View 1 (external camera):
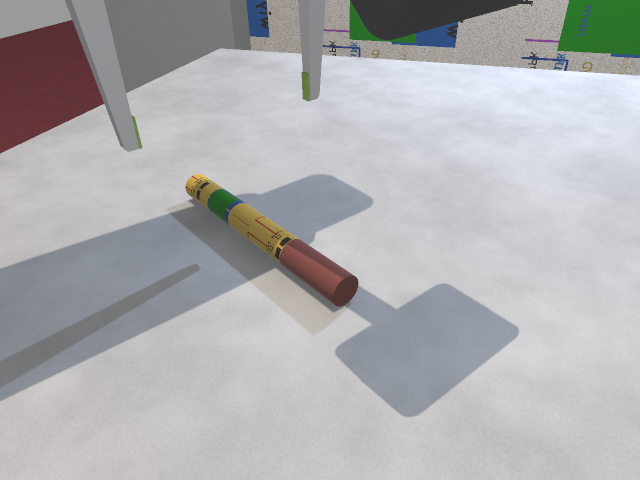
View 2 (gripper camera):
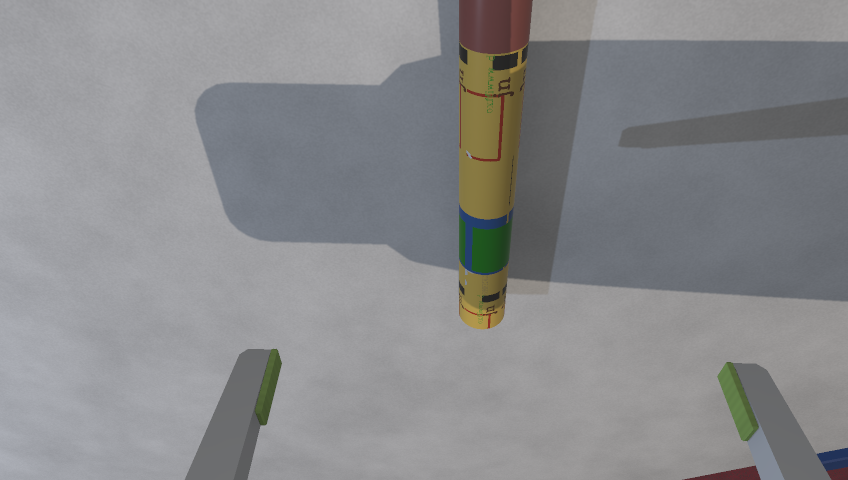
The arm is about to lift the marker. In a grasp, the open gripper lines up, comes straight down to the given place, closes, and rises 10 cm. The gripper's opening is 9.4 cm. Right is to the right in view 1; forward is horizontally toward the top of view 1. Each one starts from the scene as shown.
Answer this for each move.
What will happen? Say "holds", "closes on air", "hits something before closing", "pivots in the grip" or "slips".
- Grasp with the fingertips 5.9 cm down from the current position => holds
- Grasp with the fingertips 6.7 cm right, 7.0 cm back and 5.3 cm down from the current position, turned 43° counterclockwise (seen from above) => closes on air
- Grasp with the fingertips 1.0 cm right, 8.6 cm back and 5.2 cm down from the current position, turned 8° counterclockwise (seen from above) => hits something before closing
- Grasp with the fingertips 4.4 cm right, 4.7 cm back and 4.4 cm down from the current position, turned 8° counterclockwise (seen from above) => closes on air
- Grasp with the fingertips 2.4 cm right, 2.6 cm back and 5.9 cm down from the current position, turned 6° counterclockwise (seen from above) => holds
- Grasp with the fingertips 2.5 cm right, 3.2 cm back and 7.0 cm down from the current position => hits something before closing
